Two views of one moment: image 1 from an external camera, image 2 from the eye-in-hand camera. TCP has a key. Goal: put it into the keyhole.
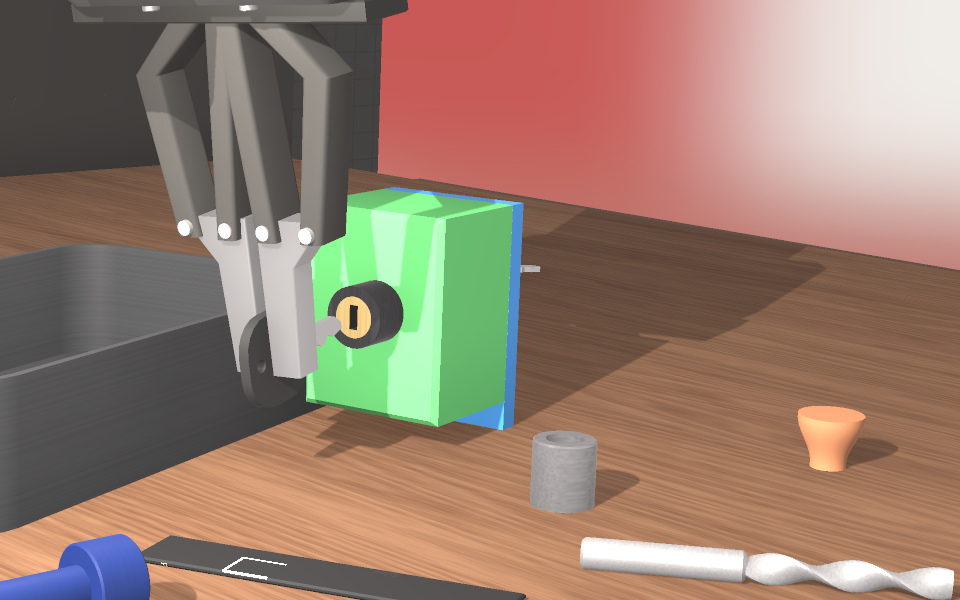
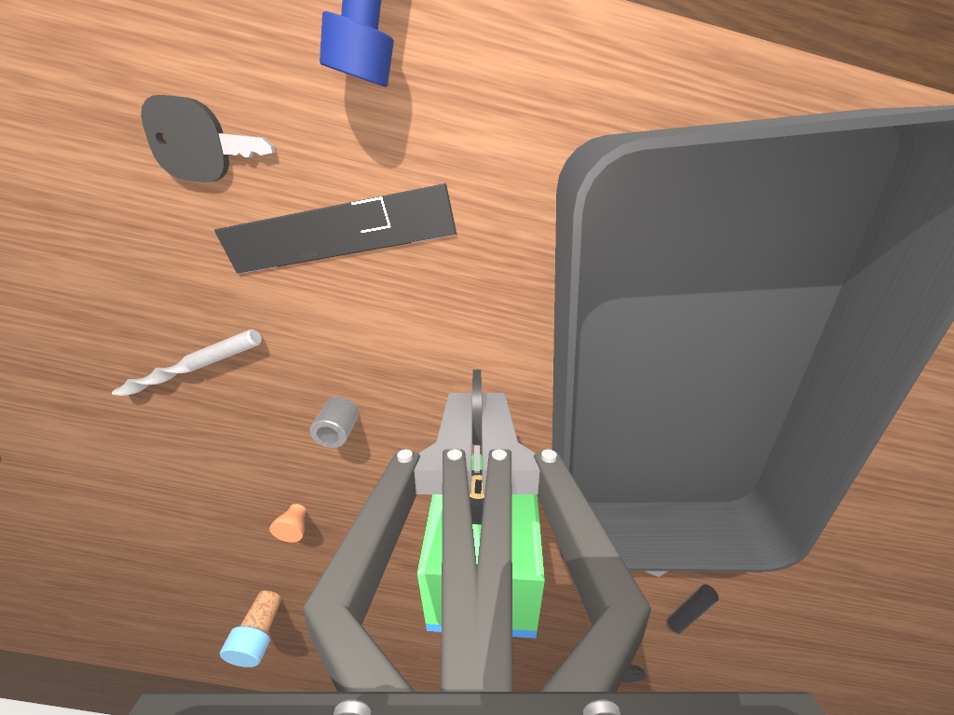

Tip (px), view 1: (338, 324)
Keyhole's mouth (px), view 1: (353, 317)
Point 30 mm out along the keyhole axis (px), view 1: (296, 332)
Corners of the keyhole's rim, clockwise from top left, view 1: (349, 304), (357, 305), (357, 330), (349, 329)
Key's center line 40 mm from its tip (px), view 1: (259, 364)
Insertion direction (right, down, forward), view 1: [0.51, -0.14, 0.85]
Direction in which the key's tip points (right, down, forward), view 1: [0.51, -0.28, 0.81]
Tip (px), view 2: (476, 471)
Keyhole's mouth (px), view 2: (478, 486)
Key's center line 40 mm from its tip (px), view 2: (476, 390)
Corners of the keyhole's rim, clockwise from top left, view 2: (475, 479), (482, 479), (481, 493), (474, 493)
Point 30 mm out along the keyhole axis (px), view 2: (477, 437)
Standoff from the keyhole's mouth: 9.1 mm
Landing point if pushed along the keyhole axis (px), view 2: (477, 485)
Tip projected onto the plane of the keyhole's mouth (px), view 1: (354, 320)
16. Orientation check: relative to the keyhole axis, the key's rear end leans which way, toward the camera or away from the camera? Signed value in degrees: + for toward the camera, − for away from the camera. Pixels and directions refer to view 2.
-8
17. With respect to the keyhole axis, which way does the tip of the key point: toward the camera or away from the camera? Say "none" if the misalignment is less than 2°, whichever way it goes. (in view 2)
Toward
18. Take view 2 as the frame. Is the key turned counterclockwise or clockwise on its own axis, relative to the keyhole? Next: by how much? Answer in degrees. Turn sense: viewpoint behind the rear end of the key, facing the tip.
Counterclockwise, 4°
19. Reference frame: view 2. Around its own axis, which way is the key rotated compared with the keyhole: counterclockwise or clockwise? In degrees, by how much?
Counterclockwise, 4°
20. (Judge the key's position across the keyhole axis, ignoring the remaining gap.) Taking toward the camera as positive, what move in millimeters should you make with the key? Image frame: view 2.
0.8 mm
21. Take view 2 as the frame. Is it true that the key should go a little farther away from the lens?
No
